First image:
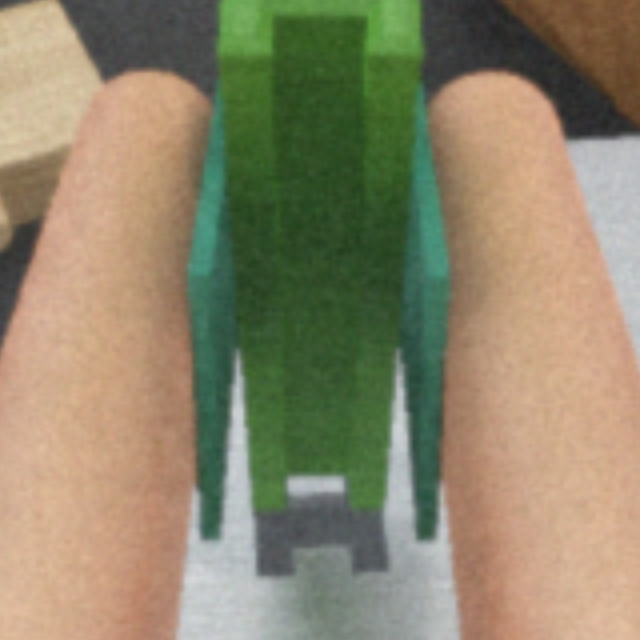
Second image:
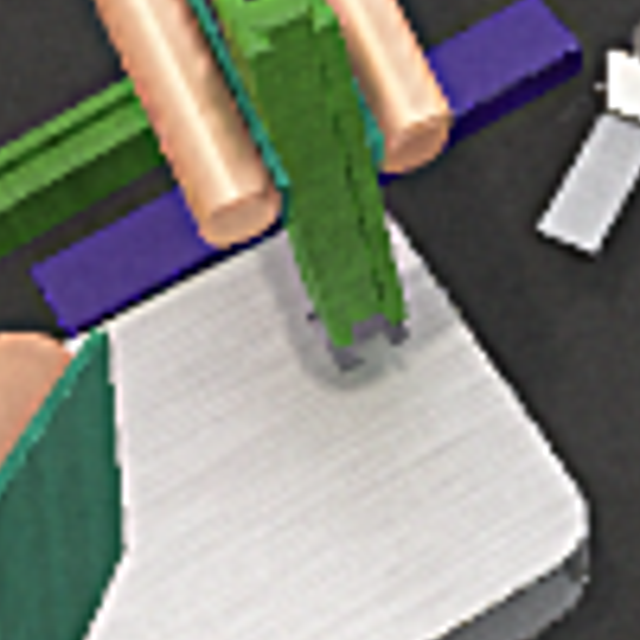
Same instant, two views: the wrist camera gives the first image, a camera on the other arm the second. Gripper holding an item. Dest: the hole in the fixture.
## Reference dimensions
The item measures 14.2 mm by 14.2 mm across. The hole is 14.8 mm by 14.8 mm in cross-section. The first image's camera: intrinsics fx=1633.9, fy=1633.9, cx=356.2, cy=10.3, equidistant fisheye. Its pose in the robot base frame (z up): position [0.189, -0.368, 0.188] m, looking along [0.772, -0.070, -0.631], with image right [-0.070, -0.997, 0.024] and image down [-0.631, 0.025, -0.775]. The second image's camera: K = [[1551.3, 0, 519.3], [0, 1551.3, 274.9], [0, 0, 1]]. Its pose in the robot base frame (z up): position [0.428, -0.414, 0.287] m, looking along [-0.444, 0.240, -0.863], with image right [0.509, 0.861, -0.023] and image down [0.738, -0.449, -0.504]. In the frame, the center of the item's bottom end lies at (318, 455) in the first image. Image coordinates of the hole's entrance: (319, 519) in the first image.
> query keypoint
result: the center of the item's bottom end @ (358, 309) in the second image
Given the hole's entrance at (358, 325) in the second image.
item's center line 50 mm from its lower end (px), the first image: (319, 179)
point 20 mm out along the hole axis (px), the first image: (320, 414)
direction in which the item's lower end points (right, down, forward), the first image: [-0.02, 0.68, 0.73]
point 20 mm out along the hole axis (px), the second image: (346, 271)
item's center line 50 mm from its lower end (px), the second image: (306, 121)
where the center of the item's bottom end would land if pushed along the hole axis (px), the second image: (364, 334)
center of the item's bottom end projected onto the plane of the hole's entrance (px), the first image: (318, 503)
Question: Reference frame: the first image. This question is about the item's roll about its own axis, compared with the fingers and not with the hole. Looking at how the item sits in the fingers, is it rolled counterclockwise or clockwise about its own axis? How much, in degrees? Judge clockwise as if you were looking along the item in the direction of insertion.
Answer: 0.0 deg
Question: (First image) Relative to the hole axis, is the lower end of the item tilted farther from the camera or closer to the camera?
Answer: farther
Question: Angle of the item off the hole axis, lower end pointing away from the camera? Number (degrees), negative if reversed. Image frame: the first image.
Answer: 7.8
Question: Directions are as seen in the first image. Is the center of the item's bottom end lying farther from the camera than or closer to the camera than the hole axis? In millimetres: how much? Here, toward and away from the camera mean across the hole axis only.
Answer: farther, 2.2 mm
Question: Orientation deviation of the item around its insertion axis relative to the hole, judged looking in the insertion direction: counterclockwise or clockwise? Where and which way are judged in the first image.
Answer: clockwise
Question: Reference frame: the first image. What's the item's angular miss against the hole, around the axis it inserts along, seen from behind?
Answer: 4.3 degrees clockwise
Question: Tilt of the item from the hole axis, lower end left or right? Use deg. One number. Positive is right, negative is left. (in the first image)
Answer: 0.3
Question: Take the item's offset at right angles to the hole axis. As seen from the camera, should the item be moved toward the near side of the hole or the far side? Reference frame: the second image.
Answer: far
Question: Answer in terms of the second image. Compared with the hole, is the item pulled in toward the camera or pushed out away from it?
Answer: Pulled in
